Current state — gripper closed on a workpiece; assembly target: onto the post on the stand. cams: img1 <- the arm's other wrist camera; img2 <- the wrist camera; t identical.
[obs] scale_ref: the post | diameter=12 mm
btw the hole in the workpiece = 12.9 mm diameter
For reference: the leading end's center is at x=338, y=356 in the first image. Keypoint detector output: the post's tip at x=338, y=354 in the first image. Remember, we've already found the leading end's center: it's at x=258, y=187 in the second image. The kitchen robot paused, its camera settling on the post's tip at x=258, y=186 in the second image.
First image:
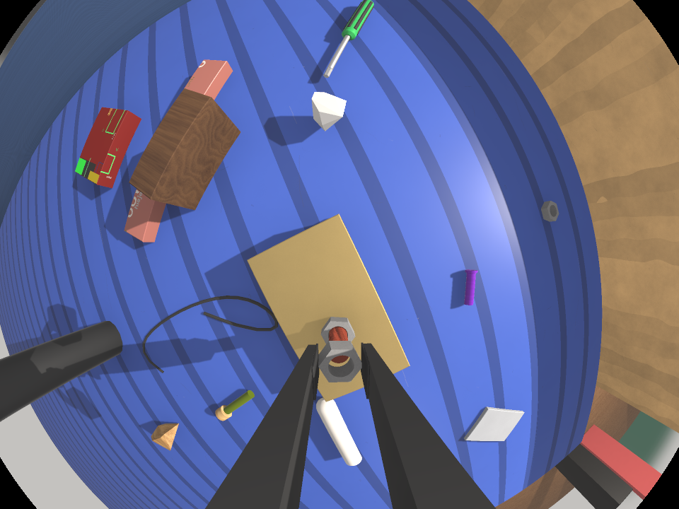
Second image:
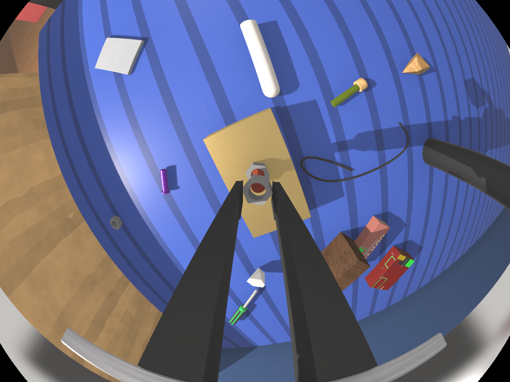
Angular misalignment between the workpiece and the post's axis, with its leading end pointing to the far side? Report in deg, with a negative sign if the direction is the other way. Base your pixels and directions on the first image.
-4
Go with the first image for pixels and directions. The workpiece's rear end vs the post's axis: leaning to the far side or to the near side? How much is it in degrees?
far side, 4°
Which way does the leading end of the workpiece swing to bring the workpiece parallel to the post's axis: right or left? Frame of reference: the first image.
right
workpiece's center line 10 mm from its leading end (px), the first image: x=341, y=366
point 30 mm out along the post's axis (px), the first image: x=339, y=383
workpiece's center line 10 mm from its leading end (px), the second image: x=256, y=191
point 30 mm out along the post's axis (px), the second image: x=258, y=203
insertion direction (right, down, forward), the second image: [0.02, -0.38, 0.92]
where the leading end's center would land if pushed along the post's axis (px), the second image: x=258, y=186
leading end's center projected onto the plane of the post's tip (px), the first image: x=338, y=354
